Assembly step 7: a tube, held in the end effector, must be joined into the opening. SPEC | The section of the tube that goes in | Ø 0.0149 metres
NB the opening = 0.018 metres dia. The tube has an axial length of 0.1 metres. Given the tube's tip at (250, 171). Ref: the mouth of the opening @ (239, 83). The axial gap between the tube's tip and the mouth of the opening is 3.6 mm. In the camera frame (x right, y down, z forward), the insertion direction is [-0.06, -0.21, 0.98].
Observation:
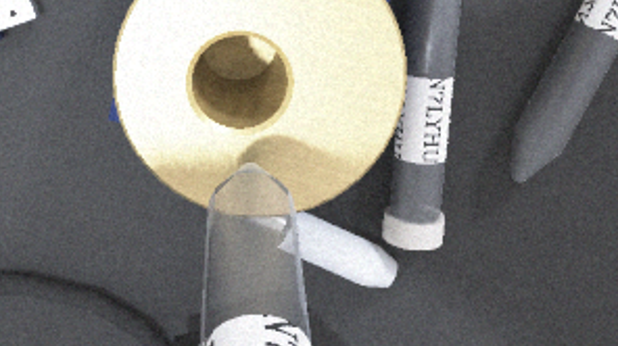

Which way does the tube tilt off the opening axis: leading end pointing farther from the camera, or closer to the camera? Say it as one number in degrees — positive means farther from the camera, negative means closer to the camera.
-11
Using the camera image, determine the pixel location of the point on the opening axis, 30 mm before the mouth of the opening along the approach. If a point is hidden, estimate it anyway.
(241, 127)
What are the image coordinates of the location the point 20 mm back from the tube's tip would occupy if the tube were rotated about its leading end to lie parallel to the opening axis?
(252, 210)
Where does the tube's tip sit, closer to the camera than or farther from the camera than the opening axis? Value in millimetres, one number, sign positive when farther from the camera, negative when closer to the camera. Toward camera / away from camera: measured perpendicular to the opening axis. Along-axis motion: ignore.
15.9
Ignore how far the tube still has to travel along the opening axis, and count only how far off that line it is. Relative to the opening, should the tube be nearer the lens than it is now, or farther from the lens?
Nearer
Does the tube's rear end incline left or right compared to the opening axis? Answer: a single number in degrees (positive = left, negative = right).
1
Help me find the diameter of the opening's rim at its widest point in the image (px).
97
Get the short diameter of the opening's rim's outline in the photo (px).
93
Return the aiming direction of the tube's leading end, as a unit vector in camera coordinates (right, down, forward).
[-0.06, -0.39, 0.92]
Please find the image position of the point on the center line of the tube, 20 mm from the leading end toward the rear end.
(252, 232)
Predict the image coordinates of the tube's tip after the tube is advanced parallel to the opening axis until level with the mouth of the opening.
(249, 164)
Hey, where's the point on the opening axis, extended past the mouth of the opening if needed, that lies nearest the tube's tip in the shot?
(240, 88)
